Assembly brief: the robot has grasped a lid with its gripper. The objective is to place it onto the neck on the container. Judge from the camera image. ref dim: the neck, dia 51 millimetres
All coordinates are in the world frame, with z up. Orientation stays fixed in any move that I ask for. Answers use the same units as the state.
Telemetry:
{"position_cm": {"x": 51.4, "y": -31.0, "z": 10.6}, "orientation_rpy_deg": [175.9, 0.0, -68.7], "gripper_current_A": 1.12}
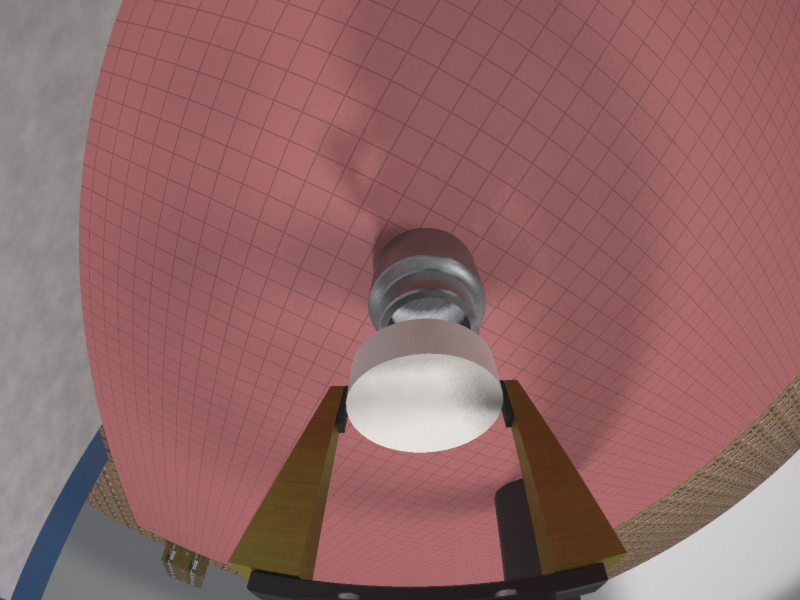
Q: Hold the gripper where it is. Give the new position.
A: {"x": 51.4, "y": -31.0, "z": 10.6}
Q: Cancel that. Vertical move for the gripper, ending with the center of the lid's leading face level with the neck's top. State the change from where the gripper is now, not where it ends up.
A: {"x": 0.0, "y": 0.0, "z": -3.9}
